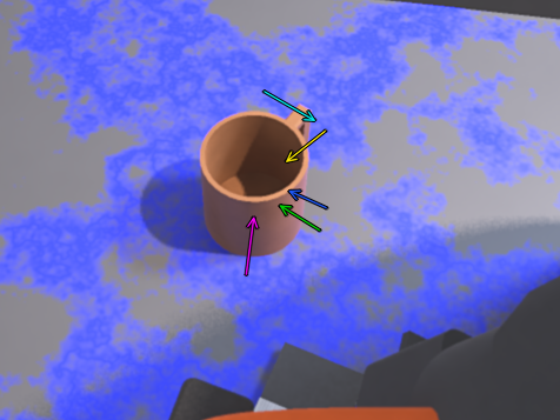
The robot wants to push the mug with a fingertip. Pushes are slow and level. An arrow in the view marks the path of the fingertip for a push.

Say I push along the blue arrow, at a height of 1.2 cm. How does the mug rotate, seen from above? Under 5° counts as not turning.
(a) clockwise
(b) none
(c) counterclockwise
c
